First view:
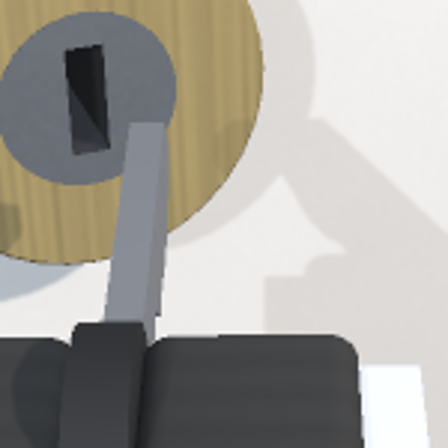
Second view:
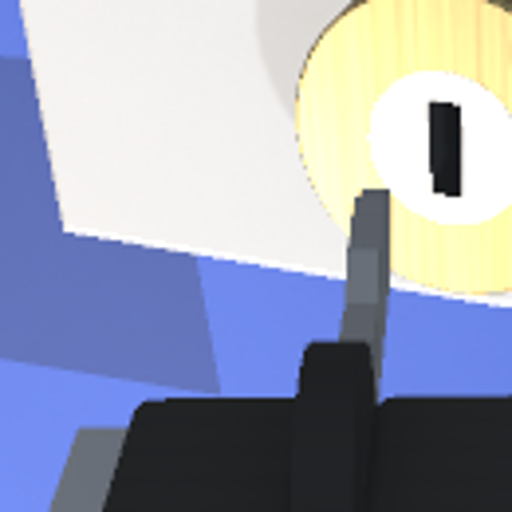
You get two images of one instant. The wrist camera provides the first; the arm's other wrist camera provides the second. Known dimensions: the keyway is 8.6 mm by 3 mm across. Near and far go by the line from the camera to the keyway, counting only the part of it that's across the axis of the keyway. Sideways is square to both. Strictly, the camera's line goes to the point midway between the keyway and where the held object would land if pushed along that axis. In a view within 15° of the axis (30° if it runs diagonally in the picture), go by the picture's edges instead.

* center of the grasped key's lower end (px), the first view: (152, 154)
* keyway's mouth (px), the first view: (87, 100)
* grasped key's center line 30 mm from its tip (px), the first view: (124, 403)
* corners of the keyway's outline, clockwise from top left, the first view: (63, 50), (102, 43), (110, 149), (72, 155)
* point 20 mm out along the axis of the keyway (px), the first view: (166, 221)
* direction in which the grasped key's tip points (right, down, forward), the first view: [0.05, -0.58, 0.81]
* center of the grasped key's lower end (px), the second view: (376, 203)
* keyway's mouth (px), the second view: (446, 149)
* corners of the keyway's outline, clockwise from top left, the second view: (427, 99), (461, 104), (463, 198), (431, 193)
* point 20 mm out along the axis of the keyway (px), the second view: (349, 265)
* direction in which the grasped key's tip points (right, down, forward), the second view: [0.05, -0.58, 0.81]
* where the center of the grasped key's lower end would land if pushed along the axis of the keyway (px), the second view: (424, 147)
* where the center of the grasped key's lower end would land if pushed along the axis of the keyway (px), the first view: (112, 96)

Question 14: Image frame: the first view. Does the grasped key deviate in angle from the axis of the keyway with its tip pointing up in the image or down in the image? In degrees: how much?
up, 2 degrees

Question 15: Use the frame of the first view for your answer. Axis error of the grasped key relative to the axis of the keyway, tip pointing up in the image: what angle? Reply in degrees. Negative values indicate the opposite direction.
2

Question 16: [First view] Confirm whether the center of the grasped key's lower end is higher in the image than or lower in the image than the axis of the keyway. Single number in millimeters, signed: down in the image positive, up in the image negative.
-0.1

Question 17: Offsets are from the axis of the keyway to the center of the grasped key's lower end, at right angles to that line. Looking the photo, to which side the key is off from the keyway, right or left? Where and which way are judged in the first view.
Right

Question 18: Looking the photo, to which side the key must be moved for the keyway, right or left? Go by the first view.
Left

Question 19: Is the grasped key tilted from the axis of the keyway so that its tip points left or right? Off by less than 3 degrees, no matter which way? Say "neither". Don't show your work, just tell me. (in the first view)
right

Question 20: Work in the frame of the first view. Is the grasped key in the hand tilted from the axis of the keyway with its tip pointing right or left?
right
